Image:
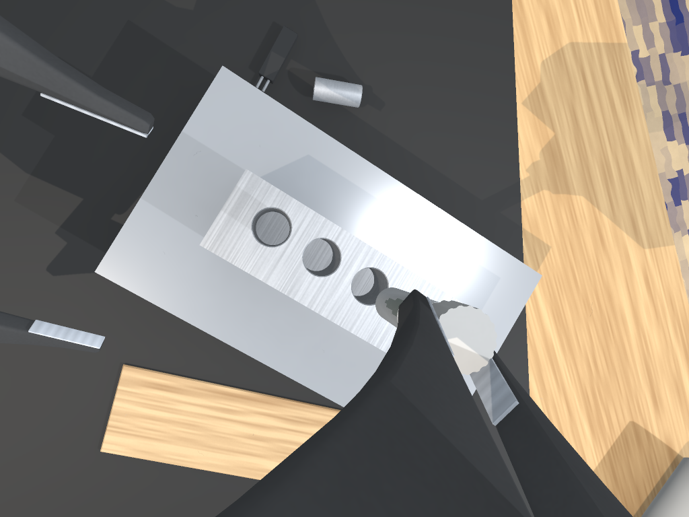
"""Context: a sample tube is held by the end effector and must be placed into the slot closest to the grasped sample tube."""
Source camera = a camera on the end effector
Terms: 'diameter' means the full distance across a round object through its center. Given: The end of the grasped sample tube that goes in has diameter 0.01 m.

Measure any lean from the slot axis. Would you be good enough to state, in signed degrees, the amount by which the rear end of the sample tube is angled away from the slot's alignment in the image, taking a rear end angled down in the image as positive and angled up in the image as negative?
-2°
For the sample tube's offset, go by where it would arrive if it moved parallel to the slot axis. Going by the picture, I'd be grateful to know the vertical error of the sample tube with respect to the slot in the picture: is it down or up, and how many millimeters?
Down, 1.7 mm
